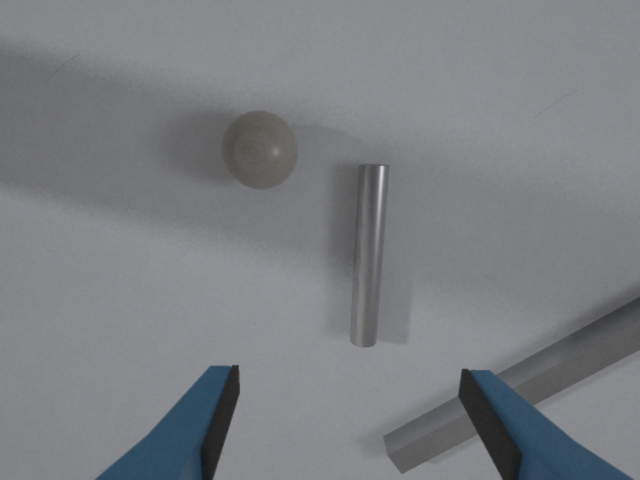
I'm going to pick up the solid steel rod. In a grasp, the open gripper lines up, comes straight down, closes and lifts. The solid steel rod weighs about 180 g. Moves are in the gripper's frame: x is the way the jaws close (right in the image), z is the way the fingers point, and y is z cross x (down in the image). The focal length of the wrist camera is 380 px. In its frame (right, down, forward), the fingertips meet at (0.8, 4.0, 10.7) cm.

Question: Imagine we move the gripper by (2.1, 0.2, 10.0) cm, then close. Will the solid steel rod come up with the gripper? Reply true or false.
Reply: false
